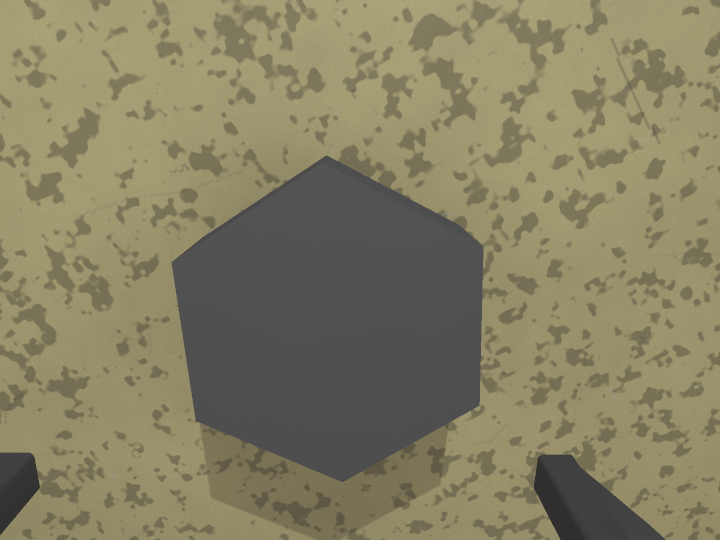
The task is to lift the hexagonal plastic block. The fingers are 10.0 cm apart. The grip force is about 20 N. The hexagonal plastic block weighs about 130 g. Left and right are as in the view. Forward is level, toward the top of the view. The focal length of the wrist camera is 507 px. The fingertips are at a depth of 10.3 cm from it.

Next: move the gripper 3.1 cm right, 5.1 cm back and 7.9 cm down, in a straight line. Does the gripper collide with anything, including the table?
Yes.

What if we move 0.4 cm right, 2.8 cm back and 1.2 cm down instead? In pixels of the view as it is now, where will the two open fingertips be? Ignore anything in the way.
(105, 535) and (522, 534)

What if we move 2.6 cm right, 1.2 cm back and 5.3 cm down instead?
(232, 386) and (553, 389)

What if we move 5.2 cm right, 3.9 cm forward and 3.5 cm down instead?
(305, 240) and (701, 247)
